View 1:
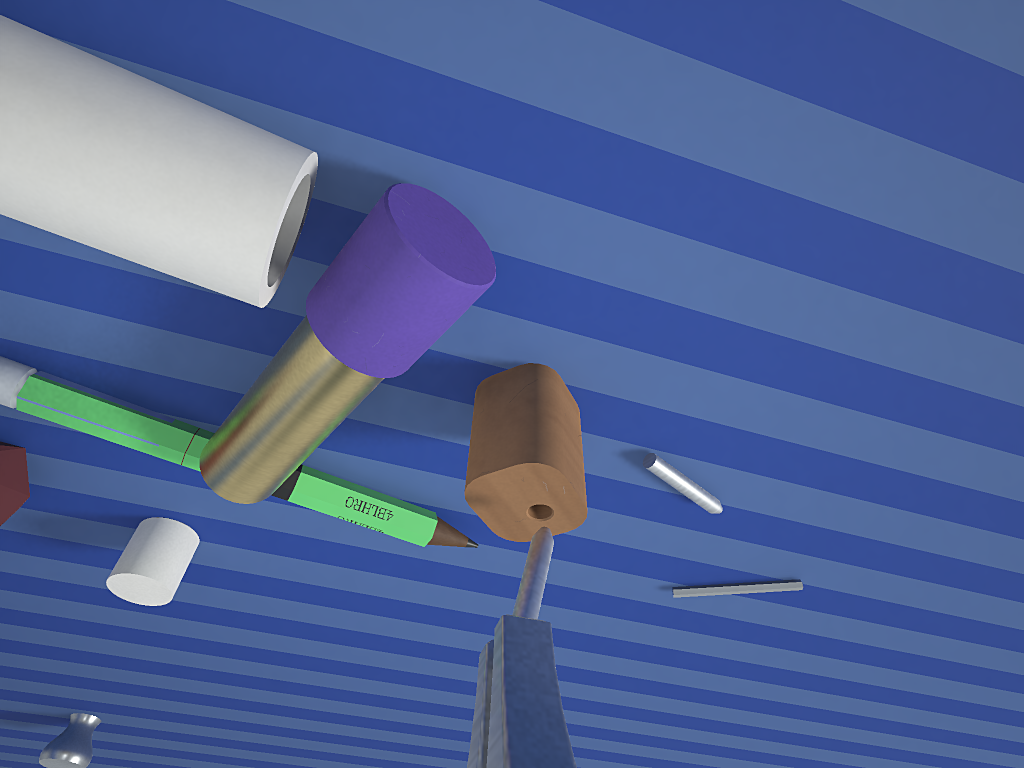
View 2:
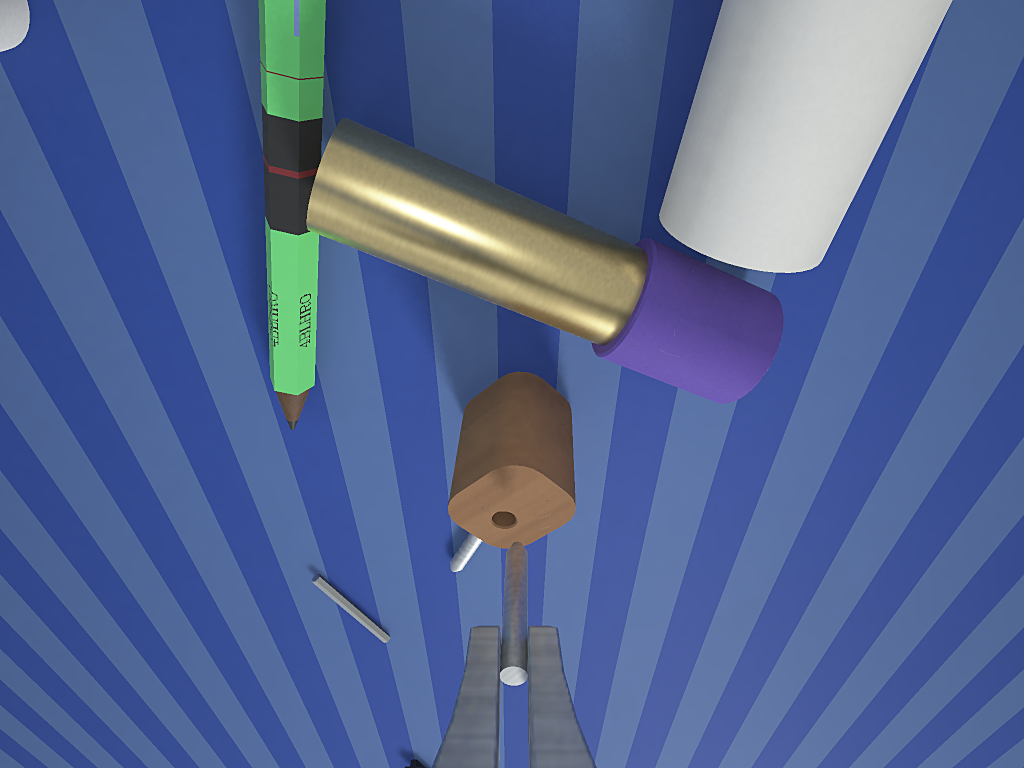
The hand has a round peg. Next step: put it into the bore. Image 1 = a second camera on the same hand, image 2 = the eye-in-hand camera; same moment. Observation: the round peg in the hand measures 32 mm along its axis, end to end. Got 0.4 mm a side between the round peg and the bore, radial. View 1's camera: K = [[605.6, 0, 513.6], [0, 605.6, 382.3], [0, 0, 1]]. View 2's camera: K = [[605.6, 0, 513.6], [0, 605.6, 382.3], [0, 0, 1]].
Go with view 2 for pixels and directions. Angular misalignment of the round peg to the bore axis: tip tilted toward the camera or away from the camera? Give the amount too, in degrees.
Away, 12 degrees
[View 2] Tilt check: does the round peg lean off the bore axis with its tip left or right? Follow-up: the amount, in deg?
Left, 1 degree
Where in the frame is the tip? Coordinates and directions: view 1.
[545, 530]
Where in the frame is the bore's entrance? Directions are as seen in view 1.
[540, 512]
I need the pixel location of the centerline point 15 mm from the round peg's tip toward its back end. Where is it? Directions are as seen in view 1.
[530, 592]
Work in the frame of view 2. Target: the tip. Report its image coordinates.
[517, 545]
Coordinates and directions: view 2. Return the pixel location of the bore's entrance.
[503, 520]
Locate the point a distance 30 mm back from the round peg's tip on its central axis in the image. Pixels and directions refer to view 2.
[513, 668]
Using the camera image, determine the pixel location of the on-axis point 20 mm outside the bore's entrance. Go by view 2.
[497, 602]
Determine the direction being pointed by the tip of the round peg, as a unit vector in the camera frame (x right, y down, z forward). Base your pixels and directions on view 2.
[0.02, -0.44, 0.90]
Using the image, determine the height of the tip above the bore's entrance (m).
0.0066 m
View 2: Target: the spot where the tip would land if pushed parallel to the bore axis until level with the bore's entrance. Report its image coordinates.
[518, 520]
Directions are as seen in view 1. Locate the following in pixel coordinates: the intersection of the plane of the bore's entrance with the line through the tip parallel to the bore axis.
[545, 504]
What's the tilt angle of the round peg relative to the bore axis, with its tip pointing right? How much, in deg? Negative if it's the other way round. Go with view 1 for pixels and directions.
11
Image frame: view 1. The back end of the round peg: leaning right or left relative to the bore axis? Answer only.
Left
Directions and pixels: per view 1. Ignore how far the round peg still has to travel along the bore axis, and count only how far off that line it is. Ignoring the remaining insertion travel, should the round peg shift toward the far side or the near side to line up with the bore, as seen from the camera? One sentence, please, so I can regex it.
It should shift toward the far side.
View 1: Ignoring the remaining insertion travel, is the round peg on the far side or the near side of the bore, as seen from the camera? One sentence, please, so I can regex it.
It is on the near side.
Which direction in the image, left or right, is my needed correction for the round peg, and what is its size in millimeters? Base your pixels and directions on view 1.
Left, 1.1 mm
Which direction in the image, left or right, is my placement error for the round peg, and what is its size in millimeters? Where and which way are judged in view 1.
Right, 1.1 mm
